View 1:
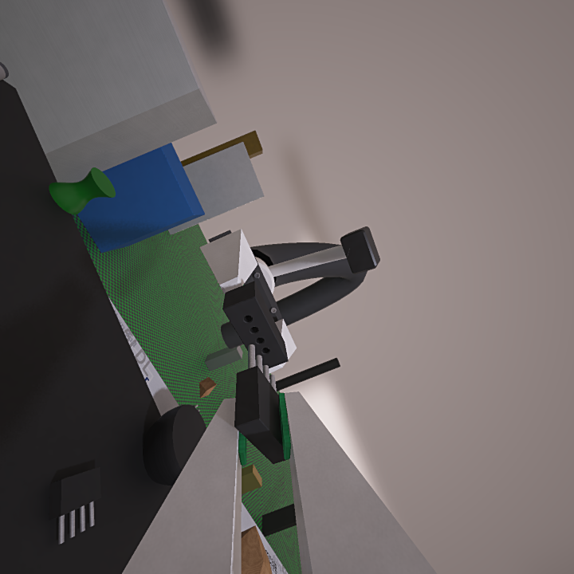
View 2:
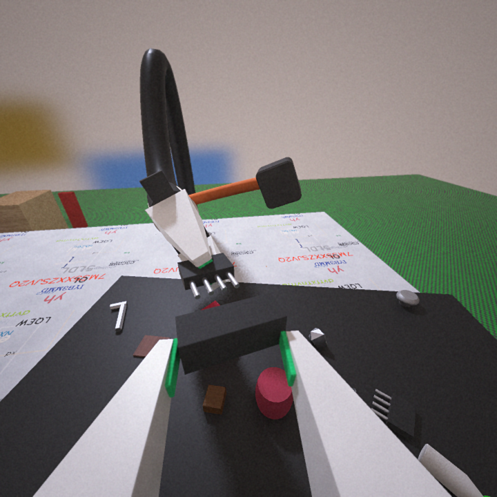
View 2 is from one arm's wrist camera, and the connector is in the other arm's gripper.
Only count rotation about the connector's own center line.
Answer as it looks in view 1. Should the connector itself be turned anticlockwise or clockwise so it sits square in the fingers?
Clockwise
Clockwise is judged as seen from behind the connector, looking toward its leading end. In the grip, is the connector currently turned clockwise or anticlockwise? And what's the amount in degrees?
22° anticlockwise
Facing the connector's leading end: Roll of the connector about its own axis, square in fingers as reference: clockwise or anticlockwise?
Clockwise
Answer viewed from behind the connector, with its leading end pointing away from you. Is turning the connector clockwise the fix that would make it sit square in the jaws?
Yes
